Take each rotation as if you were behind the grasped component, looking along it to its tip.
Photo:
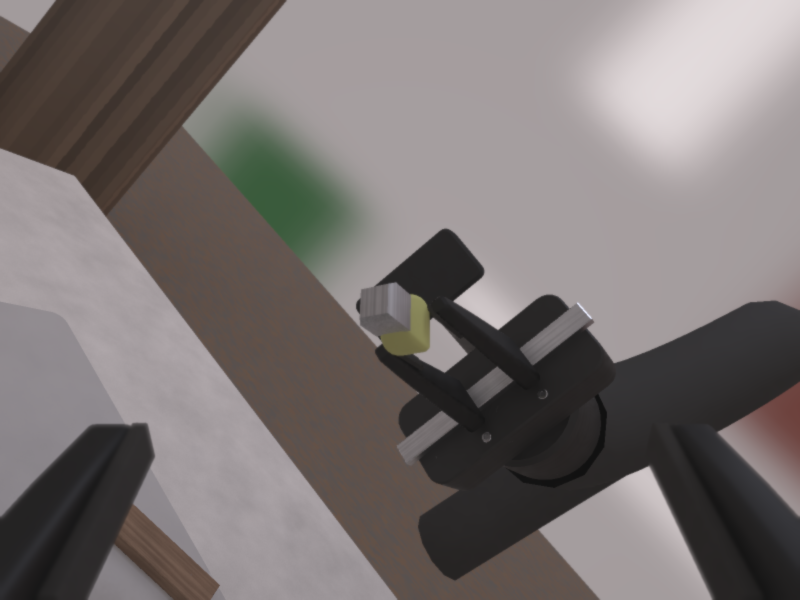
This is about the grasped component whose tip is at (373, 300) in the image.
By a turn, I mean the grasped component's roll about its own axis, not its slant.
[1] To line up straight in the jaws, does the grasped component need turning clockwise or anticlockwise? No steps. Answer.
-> Clockwise
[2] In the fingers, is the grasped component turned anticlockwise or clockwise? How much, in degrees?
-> 32° anticlockwise
